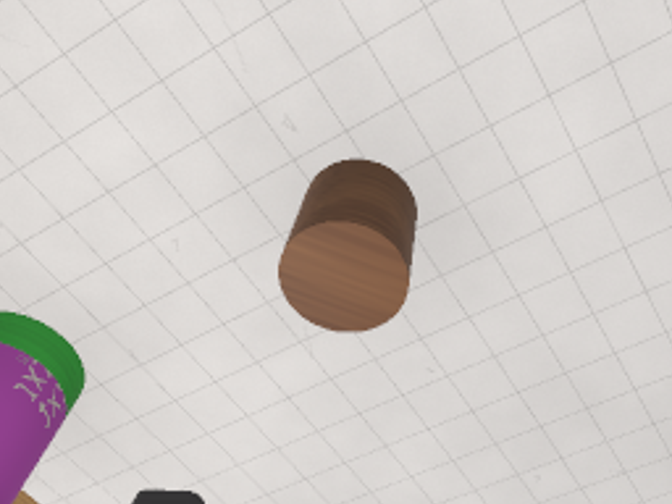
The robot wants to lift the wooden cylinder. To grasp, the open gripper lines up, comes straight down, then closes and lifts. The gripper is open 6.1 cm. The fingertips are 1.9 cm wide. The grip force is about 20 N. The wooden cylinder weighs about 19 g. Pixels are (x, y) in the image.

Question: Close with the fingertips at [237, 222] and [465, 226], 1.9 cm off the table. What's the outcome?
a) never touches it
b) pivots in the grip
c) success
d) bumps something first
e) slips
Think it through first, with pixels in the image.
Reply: Way in: clear.
The fingers overlap it by 1.9 cm from their tips.
Width at the pads: 3.2 cm
Once gripped, the pads press on it head-on.
Weight: about 19 g
Center of mass: [352, 243], 0.6 cm horizontally from the middle of where it's gripped
The pads can hold that.
Answer: c
